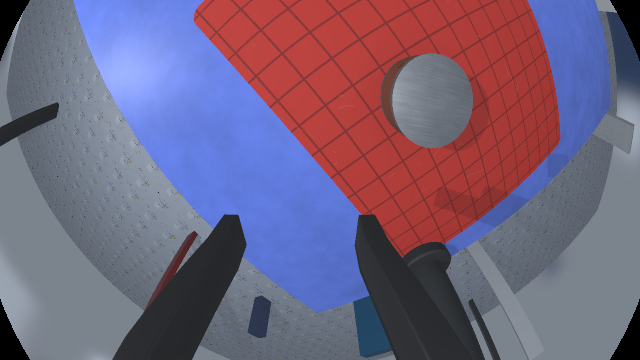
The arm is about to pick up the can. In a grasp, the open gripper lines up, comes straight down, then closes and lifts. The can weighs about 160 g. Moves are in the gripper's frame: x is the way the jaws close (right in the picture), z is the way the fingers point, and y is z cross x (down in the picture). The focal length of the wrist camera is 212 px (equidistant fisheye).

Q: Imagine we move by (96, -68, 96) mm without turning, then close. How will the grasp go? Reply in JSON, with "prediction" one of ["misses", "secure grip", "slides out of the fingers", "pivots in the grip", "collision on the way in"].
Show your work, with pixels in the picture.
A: Open fingertips: (384, 87) and (443, 95)
Their height above the table: 23 mm
Way in: a finger hits the can at (448, 108).
Answer: {"prediction": "collision on the way in"}
